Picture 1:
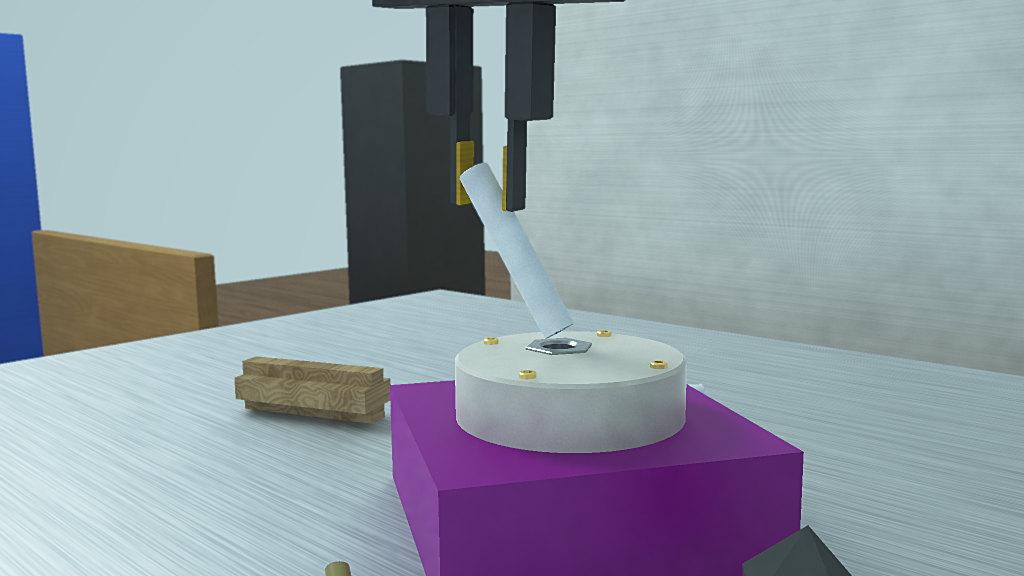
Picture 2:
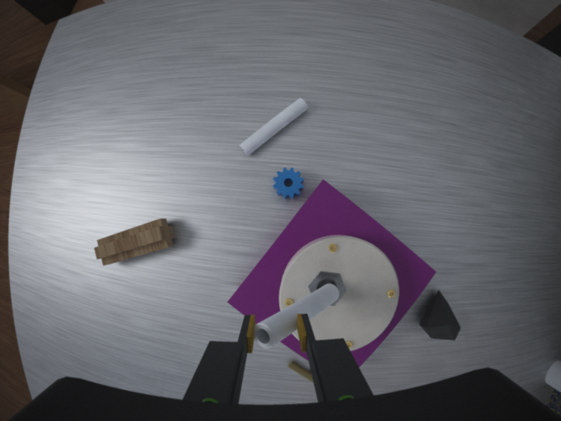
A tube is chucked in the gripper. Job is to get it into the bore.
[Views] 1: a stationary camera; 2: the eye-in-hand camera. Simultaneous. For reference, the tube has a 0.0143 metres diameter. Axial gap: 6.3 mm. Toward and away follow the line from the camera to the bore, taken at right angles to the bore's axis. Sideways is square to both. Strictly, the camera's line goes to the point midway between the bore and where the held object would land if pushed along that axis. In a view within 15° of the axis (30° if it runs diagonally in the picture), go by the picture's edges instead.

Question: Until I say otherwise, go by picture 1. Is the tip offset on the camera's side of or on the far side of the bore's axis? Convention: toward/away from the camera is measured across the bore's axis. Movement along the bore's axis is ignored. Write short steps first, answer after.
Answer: Picture 1: tip at [559, 331], bore at [559, 344]
Picture 2: tip at [330, 292], bore at [327, 289]
Let g be the gap along the axis, d the offset away from picture 1's camera, and s the offset to the right in picture 1
s ≈ 0.2 mm
In picture 1 it looks 5.8 mm out along the axis: 0.98 g + 0.22 d = 5.8
In picture 2 it looks 3.5 mm out along the axis: 0.27 g - 0.95 d - 0.15 s = 3.5
Solving: g = 6.3 mm, d = -1.9 mm
So: camera's side

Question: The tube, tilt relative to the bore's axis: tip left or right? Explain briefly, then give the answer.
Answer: Tip at [559, 331]
50 mm back along its center line: [505, 230]
If it were straight, that would be at [559, 215]
The difference has a component of 54.7 px left
At about 2.32 px/mm, that's 54.7 / 2.32 = 23.6 mm
Its rear end leans asin(23.6 / 50) = 28° that way, so its tip points right
So: right

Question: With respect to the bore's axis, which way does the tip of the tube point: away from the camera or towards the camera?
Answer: towards

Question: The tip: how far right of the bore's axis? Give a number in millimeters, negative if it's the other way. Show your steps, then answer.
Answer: Tip at [559, 331], bore at [559, 344]
Gap along the axis ≈ 6.3 mm
Pushed straight in, it lands at [559, 345]
Its miss has a component of 0.5 px right
Scale that way ≈ 2.31 px/mm
Offset = 0.5 / 2.31 = 0.2 mm
So: +0.2

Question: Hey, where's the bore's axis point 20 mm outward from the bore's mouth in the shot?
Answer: [559, 299]

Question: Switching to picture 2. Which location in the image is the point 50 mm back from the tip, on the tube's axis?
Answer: [294, 316]

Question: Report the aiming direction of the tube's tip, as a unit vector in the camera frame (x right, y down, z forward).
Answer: [0.57, -0.04, 0.82]

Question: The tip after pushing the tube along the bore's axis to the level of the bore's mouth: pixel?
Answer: [329, 290]
